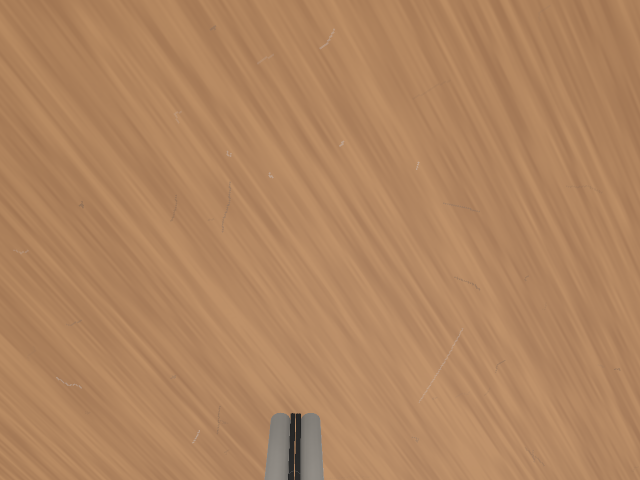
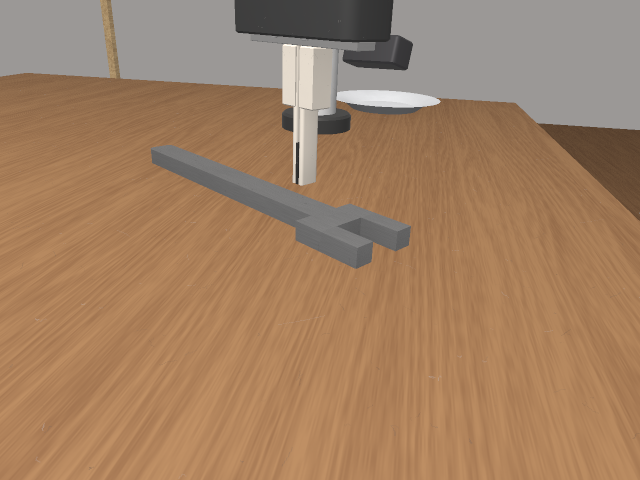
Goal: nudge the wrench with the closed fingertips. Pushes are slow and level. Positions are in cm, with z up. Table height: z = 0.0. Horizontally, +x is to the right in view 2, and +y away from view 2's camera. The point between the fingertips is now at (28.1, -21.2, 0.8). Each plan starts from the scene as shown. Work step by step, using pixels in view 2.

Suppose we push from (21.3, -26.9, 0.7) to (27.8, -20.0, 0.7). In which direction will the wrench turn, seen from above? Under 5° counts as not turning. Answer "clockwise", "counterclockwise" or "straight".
Center of mass: (257, 193)
Path: (209, 203) to (300, 178)
Looking along the push, its line passes 0.6 cm left of the center of mass.
Pushing on the left turns it clockwise.
Answer: clockwise

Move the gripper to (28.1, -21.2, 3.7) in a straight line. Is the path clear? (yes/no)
Path of the gripper's tip: (304, 182) to (305, 147)
Height above the table: 0.8 cm to 3.7 cm
Nothing is in the way.
Answer: yes

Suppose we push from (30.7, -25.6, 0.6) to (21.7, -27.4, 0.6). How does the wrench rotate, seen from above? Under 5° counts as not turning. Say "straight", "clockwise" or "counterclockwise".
Center of mass: (257, 193)
Path: (336, 202) to (213, 206)
Looking along the push, its line passes 2.5 cm left of the center of mass.
Pushing on the left turns it clockwise.
Answer: clockwise

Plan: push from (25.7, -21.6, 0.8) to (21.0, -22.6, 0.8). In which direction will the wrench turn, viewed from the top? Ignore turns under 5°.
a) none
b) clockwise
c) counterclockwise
Center of mass: (257, 193)
Path: (275, 182) to (216, 184)
Looking along the push, its line passes 2.5 cm right of the center of mass.
Pushing on the right turns it counterclockwise.
Answer: c

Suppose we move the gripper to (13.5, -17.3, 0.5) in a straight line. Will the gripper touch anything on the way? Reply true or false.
Path of the gripper's tip: (304, 182) to (144, 166)
Height above the table: 0.8 cm to 0.5 cm
After 5.2 cm, a finger hits the wrench at (240, 171).
Answer: true
